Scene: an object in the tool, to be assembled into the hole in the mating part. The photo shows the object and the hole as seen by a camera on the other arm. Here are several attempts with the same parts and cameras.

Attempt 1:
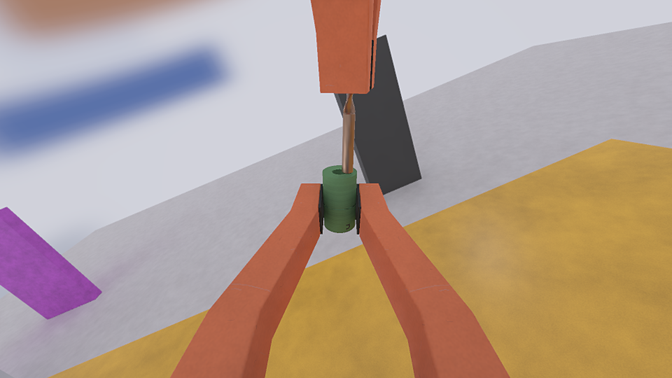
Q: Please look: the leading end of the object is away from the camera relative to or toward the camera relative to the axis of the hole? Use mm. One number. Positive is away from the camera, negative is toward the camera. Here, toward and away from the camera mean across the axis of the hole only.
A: -2
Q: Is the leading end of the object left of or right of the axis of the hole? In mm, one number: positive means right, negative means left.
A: 3
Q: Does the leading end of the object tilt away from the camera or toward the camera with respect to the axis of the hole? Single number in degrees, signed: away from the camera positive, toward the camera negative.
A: -3
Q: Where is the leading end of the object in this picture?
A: (347, 172)

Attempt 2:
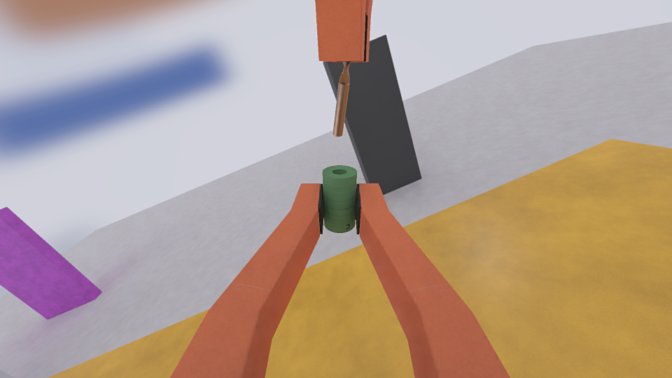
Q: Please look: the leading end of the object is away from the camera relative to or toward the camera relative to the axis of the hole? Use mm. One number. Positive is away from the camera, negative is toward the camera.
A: 22
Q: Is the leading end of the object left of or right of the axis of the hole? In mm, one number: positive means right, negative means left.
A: -1
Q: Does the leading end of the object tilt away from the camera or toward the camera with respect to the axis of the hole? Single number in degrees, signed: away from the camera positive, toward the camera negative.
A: 8
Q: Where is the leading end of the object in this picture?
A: (337, 135)

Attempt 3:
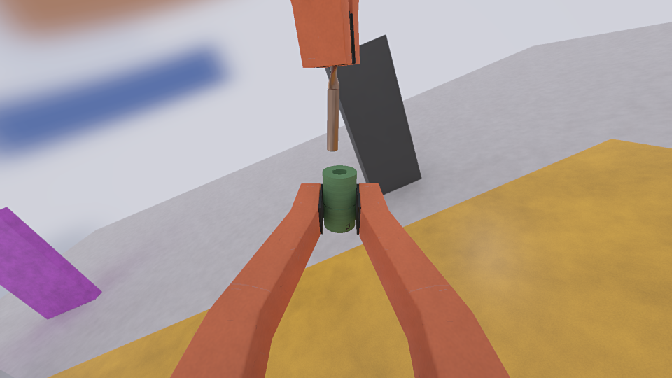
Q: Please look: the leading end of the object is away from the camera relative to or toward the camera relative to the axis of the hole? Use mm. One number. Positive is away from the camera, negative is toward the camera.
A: 3
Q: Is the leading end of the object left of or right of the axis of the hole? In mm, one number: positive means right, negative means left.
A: -3
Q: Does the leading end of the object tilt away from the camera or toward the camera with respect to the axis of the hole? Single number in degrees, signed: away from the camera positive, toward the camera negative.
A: -5
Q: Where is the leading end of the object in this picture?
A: (332, 150)

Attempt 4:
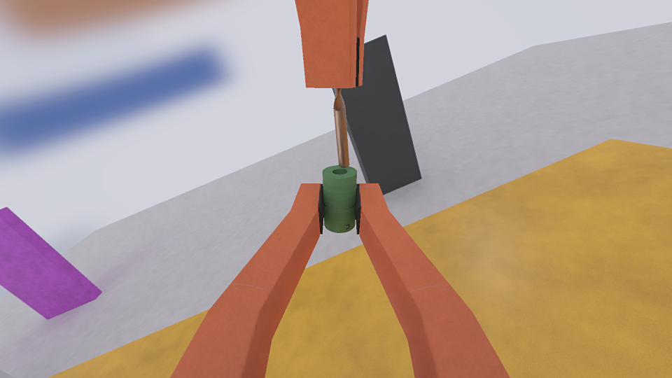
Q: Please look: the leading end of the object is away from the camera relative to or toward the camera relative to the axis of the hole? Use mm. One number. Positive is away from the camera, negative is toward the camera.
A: 3
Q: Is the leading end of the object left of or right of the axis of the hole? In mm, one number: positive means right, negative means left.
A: 2
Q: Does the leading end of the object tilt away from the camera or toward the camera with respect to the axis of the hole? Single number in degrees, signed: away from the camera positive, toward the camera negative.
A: 1
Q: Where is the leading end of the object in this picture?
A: (344, 166)

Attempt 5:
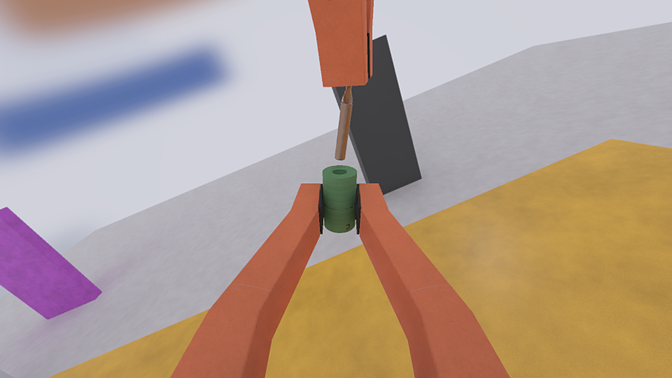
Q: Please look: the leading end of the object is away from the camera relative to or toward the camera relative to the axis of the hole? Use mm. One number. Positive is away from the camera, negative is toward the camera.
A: 7
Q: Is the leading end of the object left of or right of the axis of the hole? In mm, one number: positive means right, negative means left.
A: 0
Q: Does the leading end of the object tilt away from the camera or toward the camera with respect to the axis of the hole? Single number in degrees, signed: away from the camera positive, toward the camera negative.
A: -5
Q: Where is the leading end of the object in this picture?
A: (339, 159)

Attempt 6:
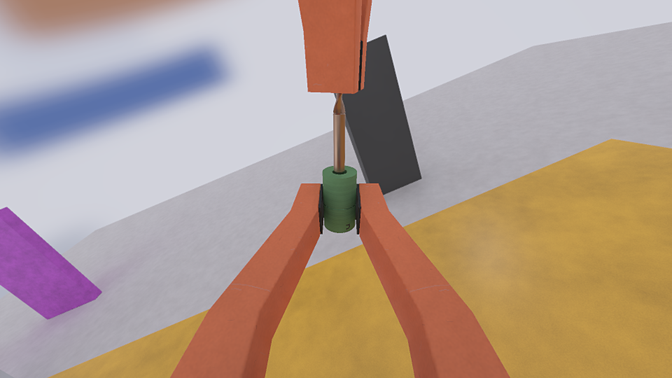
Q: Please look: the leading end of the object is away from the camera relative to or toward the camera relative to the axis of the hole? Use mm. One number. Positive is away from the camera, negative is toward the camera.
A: 0
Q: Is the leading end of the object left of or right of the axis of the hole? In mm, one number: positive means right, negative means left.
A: 0
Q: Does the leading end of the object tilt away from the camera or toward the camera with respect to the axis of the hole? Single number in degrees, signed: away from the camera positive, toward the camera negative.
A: 0
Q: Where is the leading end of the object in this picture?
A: (339, 171)

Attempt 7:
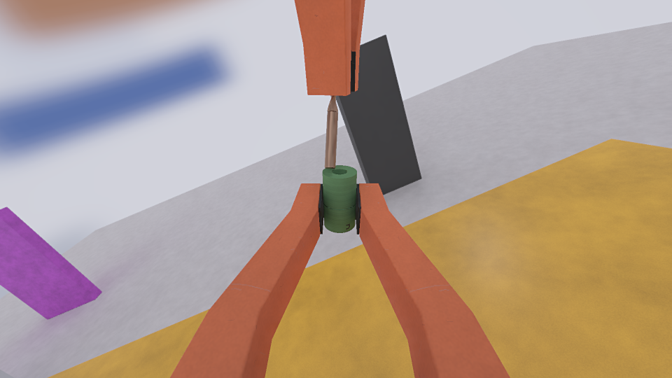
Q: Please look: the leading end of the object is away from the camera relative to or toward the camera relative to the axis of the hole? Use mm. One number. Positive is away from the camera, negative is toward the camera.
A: 1
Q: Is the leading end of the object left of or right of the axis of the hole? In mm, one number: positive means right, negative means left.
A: -4
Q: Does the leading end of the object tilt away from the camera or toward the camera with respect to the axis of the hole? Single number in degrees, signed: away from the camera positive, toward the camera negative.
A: -25
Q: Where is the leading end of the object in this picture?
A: (329, 168)
